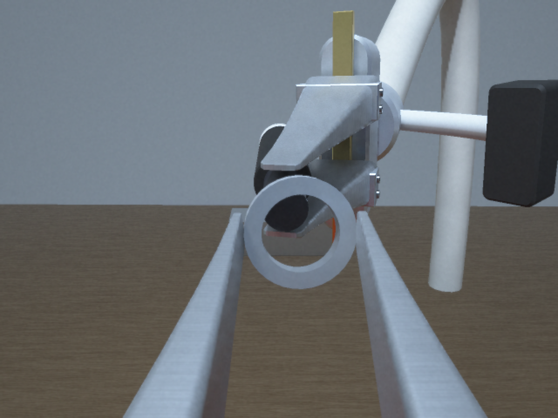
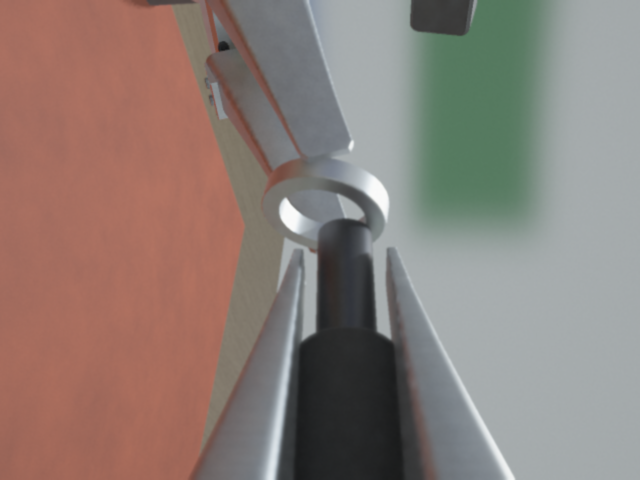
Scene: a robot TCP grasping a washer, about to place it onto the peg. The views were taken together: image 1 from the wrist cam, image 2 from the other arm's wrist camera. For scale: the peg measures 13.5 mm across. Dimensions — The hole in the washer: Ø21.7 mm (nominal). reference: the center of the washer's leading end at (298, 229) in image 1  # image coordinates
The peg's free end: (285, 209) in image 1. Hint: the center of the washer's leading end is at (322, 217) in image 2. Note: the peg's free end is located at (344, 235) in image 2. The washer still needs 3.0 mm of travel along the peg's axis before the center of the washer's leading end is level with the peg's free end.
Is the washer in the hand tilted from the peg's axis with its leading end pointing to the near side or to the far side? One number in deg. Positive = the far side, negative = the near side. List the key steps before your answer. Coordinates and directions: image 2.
Leading end at (322, 217)
10 mm back along its center line: (329, 186)
If it were straight, that would be at (323, 188)
The difference has a component of 2.2 px to the near side
At about 2.7 px/mm, that's 2.2 / 2.7 = 0.8 mm
Its back end leans asin(0.8 / 10) = 5° that way, so its leading end points to the far side
=> 5
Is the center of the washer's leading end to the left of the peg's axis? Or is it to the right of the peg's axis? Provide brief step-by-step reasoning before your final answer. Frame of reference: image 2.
Leading end at (322, 217), peg at (344, 235)
Gap along the axis ≈ 3.0 mm
Pushed straight on, it lands at (322, 227)
Its miss has a component of 22.2 px left
Scale that way ≈ 4.06 px/mm
Offset = 22.2 / 4.06 = 5.5 mm
=> left
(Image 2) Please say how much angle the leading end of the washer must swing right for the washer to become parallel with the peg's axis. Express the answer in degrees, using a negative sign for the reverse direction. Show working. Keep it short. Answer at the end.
Leading end at (322, 217)
10 mm back along its center line: (329, 186)
If it were straight, that would be at (323, 188)
The difference has a component of 6.4 px right
At about 3.88 px/mm, that's 6.4 / 3.88 = 1.6 mm
Its back end leans asin(1.6 / 10) = 9° that way, so its leading end points left
=> 9
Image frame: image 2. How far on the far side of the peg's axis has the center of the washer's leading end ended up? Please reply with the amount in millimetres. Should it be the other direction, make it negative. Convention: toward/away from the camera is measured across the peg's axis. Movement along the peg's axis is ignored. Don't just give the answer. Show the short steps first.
Image 2: leading end at (322, 217), peg at (344, 235)
Image 1: leading end at (298, 229), peg at (285, 209)
Let g be the gap along the axis, d the offset away from image 2's camera, and s the offset to the right in image 2
s ≈ -5.5 mm
In image 2 it looks 4.5 mm out along the axis: 0.78 g - 0.62 d - 0.02 s = 4.5
In image 1 it looks 3.3 mm across the axis (right is positive): -1.0 d + 0.03 s = 3.3
Solving: g = 2.9 mm, d = -3.5 mm
=> -3.5
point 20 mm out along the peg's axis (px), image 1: (287, 233)
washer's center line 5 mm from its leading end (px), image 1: (300, 233)
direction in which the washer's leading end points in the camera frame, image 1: [-0.08, -0.13, 0.99]
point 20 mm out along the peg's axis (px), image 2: (343, 178)
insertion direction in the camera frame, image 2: [-0.01, 0.79, -0.62]
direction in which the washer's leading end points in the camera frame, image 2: [-0.18, 0.82, -0.54]
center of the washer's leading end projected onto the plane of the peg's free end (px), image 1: (297, 226)
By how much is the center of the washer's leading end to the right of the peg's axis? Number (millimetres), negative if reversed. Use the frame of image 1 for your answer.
3.1
